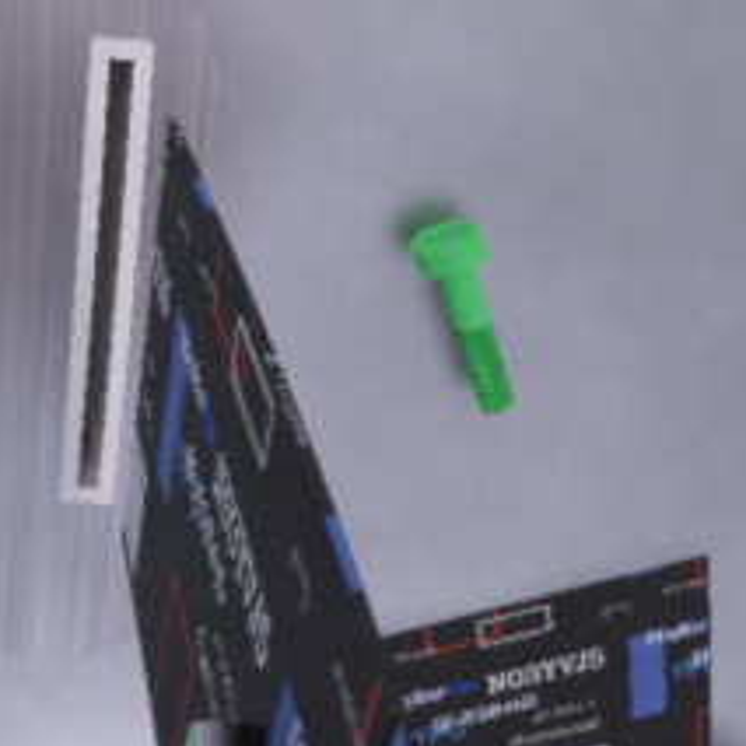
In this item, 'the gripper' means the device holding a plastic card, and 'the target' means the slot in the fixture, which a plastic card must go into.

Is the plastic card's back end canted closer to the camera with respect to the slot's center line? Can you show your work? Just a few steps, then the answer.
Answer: If it were straight, the plastic card would be seen about 23° from end-on
It's seen about 30° from end-on
Its back end leans 30 - 23 = 7° farther from the camera, so its leading end points closer to the camera
So: no
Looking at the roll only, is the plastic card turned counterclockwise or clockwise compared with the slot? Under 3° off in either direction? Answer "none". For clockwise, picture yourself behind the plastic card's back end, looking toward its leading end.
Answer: none
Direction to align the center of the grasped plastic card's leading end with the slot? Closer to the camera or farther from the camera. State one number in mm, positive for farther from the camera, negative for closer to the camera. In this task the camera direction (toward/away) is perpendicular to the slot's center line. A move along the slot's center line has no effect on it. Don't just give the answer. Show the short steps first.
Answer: Leading end at (147, 344), slot at (105, 285)
Gap along the axis ≈ 16.3 mm
Pushed straight in, it lands at (132, 294)
Its miss has a component of 16.5 px farther from the camera
Scale that way ≈ 7.74 px/mm
Offset = 16.5 / 7.74 = 2.1 mm
So: -2.1
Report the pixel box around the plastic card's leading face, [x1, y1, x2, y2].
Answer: [122, 129, 174, 528]
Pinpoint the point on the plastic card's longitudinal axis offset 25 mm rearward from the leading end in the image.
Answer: (180, 471)
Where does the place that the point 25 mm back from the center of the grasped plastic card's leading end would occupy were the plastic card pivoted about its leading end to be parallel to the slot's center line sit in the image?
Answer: (176, 440)
